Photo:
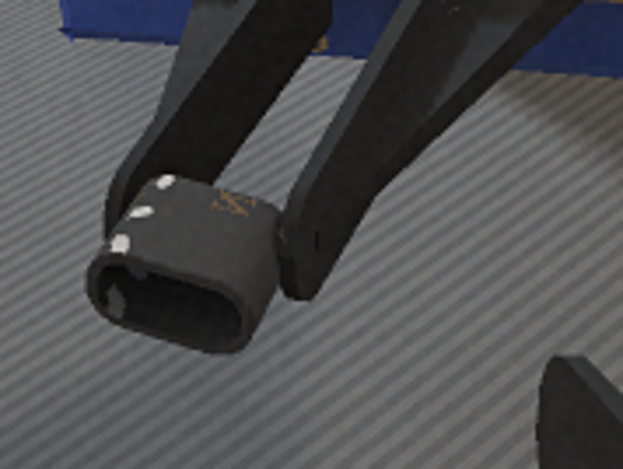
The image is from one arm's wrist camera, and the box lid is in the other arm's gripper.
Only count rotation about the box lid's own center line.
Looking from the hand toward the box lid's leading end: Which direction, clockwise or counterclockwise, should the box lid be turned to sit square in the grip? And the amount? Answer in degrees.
clockwise, 12 degrees
